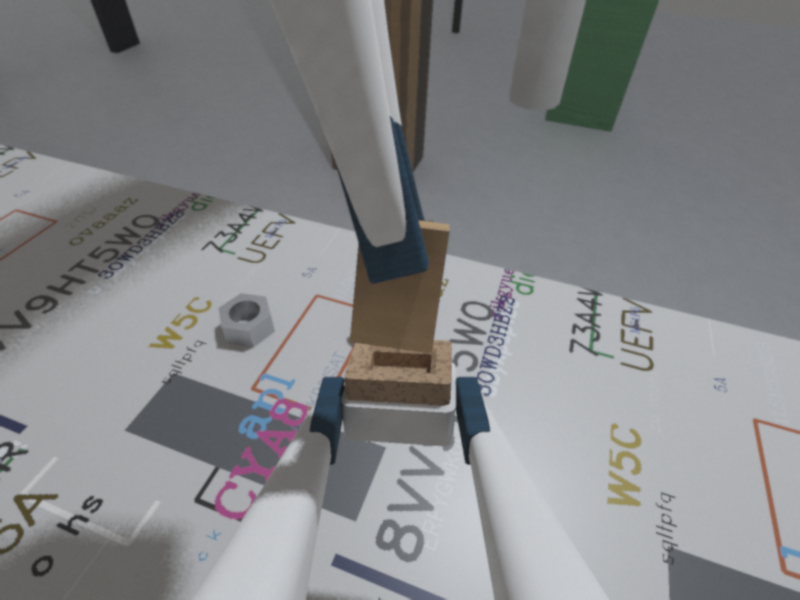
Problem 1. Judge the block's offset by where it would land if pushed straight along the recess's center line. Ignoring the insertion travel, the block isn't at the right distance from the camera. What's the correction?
Move it farther from the camera.
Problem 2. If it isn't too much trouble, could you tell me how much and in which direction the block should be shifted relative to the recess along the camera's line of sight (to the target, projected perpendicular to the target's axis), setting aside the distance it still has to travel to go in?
35.0 mm away from the camera
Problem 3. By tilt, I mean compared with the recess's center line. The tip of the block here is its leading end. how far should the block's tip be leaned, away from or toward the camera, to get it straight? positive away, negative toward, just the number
+10°
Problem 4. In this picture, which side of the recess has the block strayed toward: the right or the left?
It has strayed toward the left.
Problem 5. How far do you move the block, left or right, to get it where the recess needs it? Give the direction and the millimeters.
2.0 mm right
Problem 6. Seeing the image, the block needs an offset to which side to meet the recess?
The right
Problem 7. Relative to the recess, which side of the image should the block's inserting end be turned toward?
Right
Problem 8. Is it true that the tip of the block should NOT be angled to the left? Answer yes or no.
yes
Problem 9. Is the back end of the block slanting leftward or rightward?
It slants rightward.
